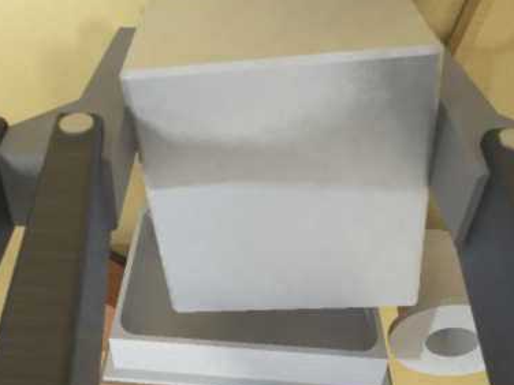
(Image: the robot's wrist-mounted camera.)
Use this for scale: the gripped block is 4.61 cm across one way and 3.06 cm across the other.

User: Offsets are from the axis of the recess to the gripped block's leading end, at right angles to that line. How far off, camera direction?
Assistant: 1.9 mm too far from the camera.
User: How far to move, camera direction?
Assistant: 1.9 mm toward the camera.
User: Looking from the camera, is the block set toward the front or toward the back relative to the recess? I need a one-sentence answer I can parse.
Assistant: It is set toward the back.
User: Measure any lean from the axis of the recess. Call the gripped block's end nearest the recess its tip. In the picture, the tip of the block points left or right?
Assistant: right
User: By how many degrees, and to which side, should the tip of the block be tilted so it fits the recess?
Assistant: 6° to the left
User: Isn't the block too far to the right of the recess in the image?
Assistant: Yes
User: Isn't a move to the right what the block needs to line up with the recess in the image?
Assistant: No
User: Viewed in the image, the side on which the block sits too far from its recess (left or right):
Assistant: Right
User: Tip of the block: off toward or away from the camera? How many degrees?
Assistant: Toward, 3°
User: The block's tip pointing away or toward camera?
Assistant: toward
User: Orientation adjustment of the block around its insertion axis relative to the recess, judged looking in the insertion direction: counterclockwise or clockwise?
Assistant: clockwise
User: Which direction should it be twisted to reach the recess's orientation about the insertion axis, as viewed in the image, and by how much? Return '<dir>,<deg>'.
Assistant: clockwise,2
